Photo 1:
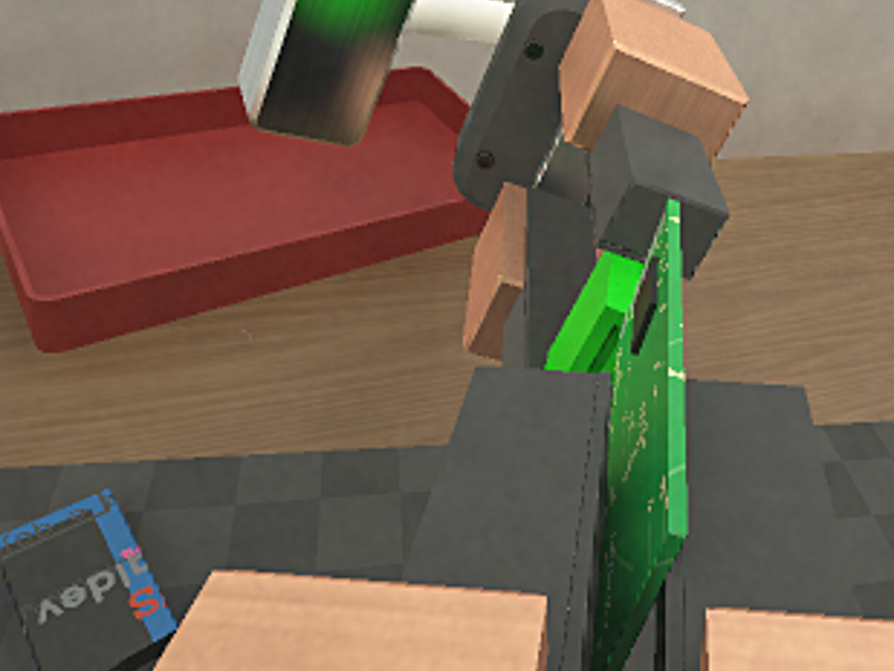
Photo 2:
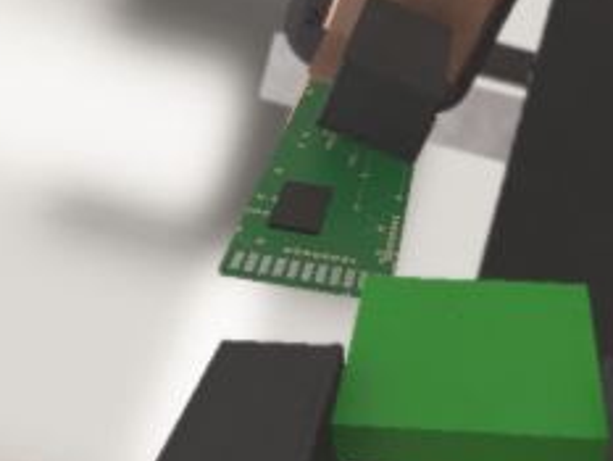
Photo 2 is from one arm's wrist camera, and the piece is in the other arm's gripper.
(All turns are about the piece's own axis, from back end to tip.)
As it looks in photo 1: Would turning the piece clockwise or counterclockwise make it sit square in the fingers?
Counterclockwise
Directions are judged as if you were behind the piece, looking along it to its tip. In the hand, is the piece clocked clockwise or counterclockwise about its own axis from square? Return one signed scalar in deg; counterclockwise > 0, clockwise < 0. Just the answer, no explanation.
-15
